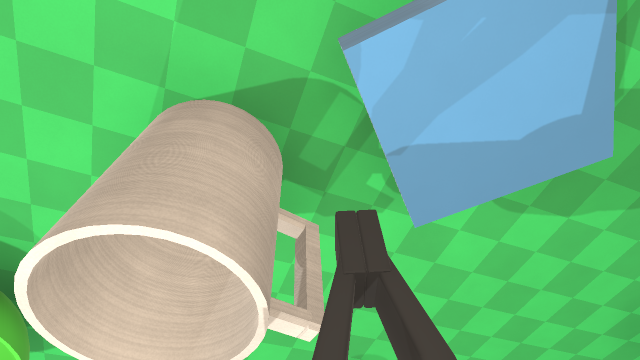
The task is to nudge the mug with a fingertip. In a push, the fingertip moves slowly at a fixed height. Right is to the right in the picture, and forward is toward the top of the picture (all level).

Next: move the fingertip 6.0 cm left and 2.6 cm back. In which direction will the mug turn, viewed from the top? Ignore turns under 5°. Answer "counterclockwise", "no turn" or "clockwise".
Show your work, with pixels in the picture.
The push goes from [354, 229] to [226, 274].
In the picture, it goes mostly left.
The center of mass is at [206, 216]. Projected to the push's height, it's at [196, 243].
The push's line passes below the center of mass.
Pushing left, below the center of mass, turns it clockwise.
Answer: clockwise

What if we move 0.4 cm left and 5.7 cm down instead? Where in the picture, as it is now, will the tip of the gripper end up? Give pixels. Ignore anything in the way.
[335, 164]

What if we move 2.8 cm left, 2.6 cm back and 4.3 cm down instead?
[295, 216]

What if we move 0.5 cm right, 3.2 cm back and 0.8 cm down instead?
[358, 265]

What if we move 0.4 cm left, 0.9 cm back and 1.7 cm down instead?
[340, 220]
